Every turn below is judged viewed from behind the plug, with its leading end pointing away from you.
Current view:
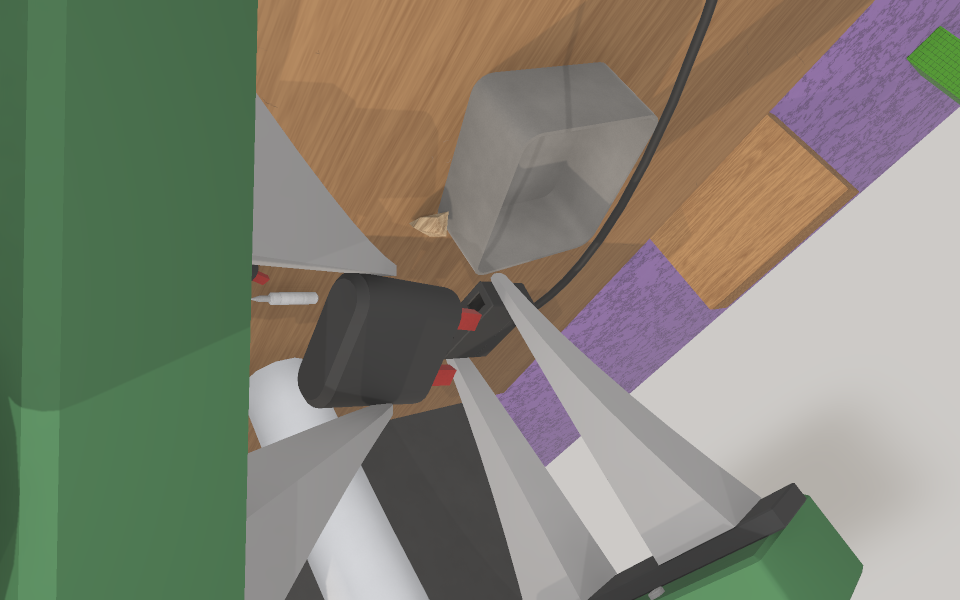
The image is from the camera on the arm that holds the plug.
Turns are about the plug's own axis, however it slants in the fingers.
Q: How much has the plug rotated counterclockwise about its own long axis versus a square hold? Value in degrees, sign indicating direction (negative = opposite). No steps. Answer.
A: -25
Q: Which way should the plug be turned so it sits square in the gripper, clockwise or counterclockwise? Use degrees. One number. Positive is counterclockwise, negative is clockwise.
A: +25
